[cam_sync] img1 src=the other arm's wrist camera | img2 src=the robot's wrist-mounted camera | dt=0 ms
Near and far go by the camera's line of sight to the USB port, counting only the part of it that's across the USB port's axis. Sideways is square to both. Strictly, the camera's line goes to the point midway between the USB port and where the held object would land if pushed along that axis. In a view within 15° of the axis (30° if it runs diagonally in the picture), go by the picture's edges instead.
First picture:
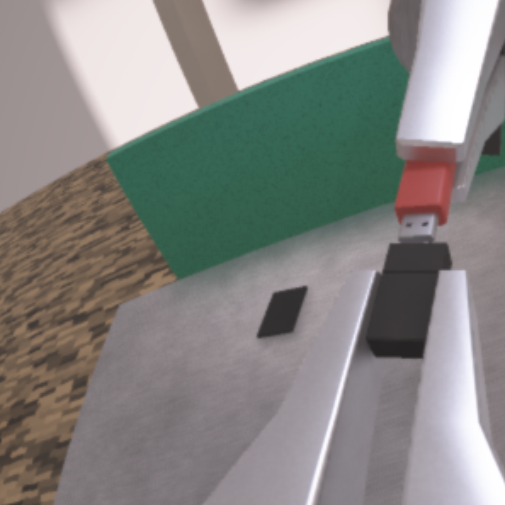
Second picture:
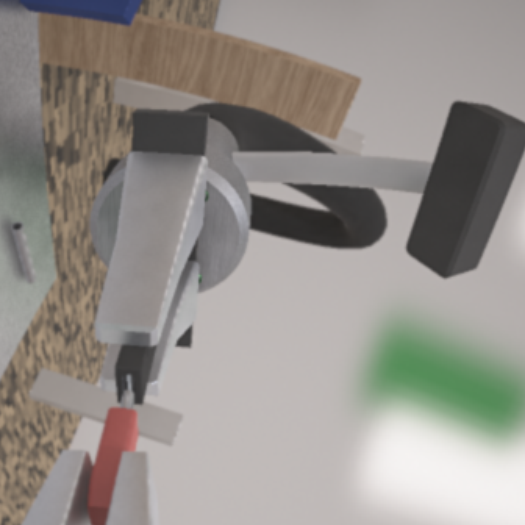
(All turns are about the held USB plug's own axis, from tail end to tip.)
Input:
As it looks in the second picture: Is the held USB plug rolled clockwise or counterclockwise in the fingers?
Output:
clockwise
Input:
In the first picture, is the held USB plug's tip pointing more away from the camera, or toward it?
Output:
toward
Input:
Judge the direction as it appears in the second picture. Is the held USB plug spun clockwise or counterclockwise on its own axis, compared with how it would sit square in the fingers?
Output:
clockwise
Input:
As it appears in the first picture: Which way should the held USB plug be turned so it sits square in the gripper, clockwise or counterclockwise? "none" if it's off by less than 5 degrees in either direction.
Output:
clockwise
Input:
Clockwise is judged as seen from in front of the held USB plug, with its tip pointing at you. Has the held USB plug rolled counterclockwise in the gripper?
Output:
yes
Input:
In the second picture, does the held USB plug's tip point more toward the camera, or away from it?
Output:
away
